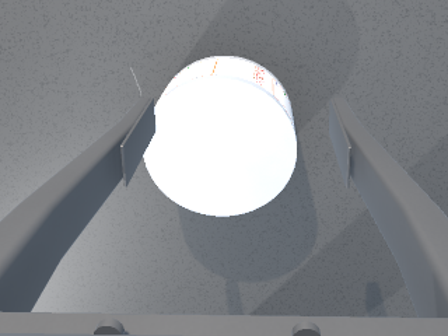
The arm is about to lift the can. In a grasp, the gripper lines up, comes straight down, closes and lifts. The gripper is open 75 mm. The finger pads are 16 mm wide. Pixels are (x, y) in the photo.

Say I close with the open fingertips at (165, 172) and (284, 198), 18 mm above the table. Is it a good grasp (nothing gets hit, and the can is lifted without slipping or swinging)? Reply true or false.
false
